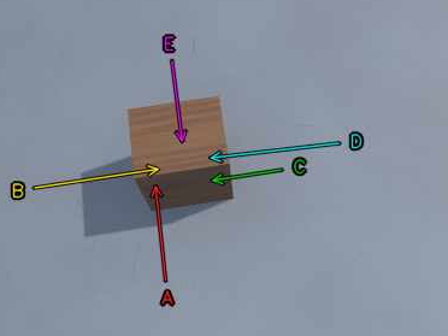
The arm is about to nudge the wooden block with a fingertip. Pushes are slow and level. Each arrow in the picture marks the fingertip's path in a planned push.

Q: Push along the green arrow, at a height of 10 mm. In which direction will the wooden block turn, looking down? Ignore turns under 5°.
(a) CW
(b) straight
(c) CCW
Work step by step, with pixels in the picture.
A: The push goes from (282, 169) to (212, 180).
In the picture, it goes mostly left.
The center of mass is at (183, 156). Projected to the push's height, it's at (185, 163).
The push's line passes below the center of mass.
Pushing left, below the center of mass, turns it clockwise.
Answer: a
